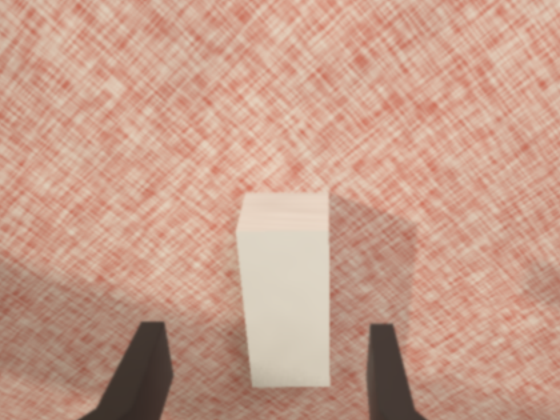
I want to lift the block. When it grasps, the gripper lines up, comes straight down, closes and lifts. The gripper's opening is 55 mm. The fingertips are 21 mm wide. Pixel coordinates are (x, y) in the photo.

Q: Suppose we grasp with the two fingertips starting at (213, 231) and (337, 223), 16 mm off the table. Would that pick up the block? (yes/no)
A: yes
